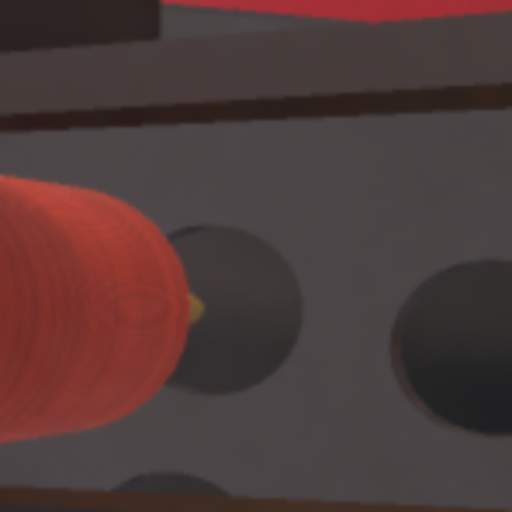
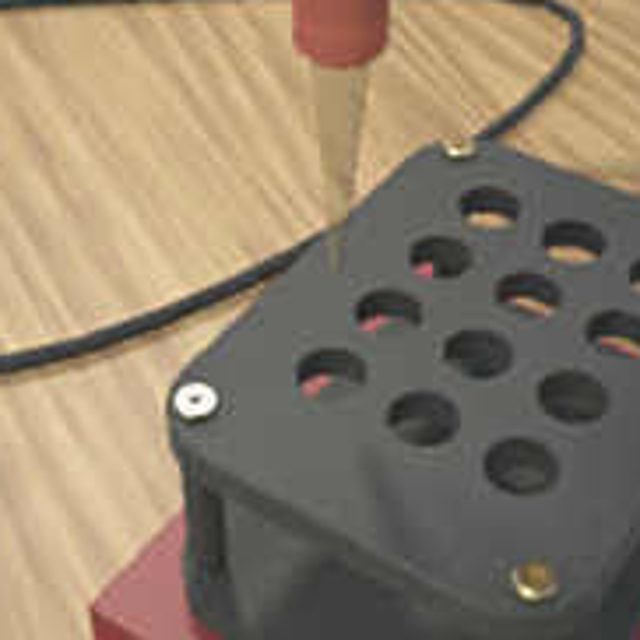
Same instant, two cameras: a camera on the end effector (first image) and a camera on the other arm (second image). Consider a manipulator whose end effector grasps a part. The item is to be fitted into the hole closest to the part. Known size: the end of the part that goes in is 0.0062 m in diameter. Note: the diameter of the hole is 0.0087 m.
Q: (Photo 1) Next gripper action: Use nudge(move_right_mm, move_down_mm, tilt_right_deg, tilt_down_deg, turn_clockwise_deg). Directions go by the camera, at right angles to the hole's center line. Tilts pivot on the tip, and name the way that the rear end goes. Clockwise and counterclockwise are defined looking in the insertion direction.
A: nudge(-1.5, 0.1, 0, 0, 0)
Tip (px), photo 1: (189, 309)
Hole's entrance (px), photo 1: (209, 310)
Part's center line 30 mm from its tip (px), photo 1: (56, 309)
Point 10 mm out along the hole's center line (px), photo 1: (174, 310)
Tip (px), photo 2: (337, 268)
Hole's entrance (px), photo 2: (331, 373)
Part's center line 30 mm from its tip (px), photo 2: (340, 38)
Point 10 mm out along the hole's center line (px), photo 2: (332, 311)
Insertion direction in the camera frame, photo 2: [-0.02, 0.76, 0.64]
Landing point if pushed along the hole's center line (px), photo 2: (336, 365)
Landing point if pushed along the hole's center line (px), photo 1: (240, 309)
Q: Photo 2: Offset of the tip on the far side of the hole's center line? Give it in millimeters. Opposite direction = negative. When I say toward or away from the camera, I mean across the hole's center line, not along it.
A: 1.4
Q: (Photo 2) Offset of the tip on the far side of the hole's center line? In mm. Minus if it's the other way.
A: 1.4
